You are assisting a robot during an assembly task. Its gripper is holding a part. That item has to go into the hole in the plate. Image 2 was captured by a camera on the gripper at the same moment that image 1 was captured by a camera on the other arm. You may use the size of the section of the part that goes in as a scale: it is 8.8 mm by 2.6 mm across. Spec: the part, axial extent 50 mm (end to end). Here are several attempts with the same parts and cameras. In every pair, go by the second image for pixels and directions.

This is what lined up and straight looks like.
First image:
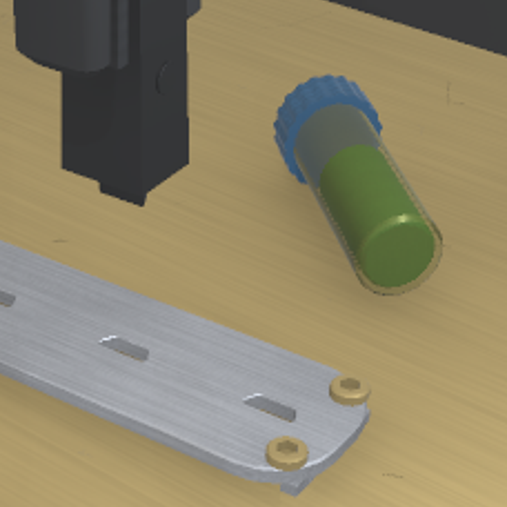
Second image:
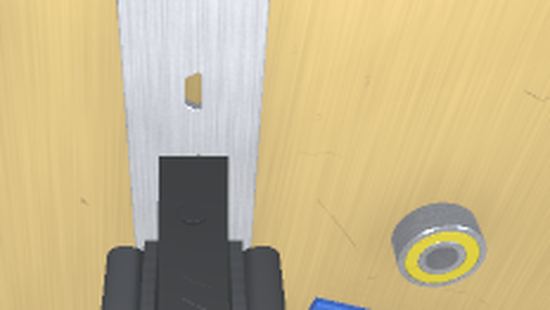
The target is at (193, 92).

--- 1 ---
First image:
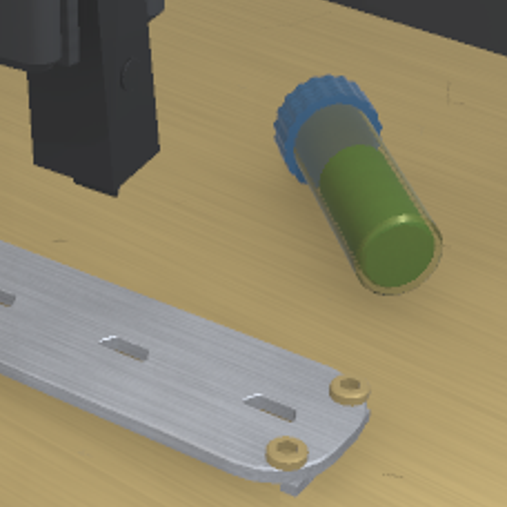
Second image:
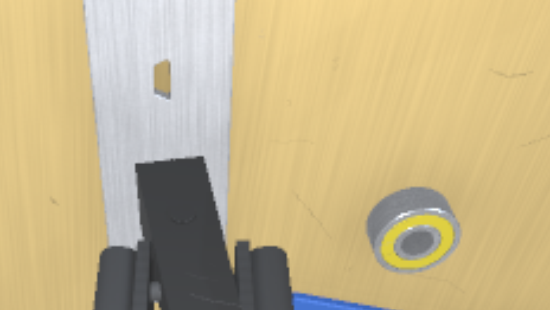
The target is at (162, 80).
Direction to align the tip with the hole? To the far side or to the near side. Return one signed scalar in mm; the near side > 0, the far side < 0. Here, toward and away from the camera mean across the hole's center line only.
5.4
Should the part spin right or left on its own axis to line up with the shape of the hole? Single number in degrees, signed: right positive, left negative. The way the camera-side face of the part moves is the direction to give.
1
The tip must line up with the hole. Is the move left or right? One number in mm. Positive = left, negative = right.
-0.4
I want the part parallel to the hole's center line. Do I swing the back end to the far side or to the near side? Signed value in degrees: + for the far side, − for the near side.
0
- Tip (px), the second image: (167, 176)
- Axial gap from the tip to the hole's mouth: 29.0 mm

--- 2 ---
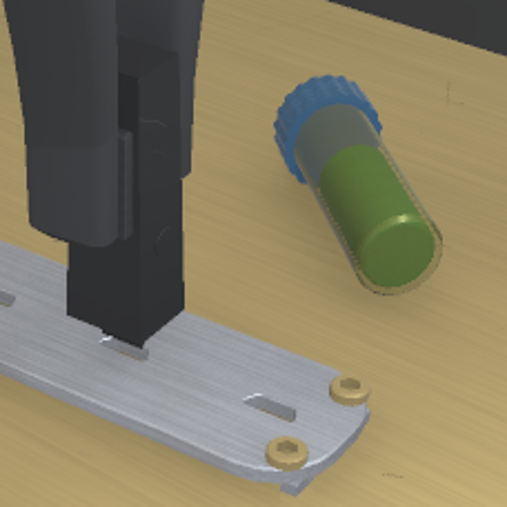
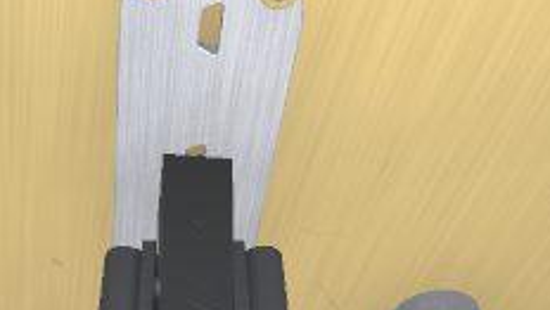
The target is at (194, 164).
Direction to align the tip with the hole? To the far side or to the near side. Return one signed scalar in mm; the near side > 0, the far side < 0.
0.1
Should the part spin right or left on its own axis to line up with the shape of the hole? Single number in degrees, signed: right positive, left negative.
0
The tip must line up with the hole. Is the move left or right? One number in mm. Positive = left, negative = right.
0.0
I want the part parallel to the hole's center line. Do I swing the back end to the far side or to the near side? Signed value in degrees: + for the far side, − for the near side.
0
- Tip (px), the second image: (194, 170)
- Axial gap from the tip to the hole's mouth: 2.0 mm

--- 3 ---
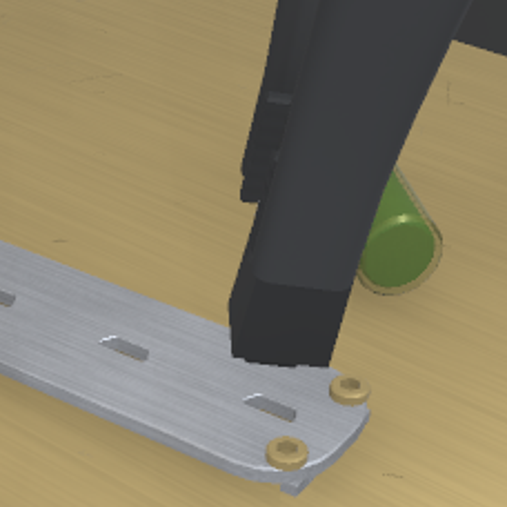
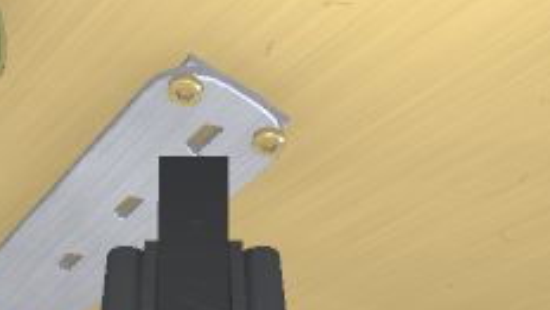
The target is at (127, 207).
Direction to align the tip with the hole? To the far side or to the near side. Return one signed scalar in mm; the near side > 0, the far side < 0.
-25.8
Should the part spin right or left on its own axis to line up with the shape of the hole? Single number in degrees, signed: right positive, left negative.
36
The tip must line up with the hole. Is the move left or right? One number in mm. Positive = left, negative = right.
12.6
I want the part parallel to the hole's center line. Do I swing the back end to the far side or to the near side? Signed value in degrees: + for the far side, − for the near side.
10
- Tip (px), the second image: (193, 171)
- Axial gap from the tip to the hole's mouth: 8.7 mm
